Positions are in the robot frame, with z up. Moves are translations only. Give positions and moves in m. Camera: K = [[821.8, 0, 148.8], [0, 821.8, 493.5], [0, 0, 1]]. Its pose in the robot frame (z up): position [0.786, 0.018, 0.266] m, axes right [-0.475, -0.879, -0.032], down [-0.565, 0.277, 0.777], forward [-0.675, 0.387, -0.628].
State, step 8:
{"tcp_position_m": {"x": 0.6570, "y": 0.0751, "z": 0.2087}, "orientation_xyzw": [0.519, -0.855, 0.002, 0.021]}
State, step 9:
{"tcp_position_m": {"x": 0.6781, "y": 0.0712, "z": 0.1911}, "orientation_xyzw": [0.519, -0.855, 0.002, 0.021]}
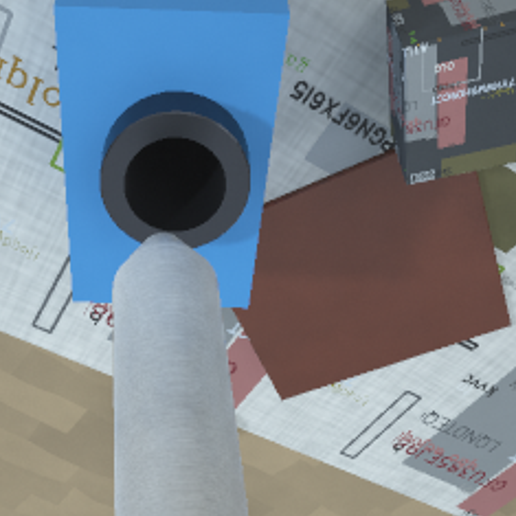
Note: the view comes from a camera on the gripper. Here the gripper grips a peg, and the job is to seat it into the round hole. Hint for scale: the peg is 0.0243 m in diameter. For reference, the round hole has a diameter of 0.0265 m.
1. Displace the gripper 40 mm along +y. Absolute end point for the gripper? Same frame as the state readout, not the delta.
{"x": 0.6781, "y": 0.1112, "z": 0.1911}
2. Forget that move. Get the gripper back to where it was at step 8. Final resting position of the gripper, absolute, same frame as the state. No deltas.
{"x": 0.6570, "y": 0.0751, "z": 0.2087}
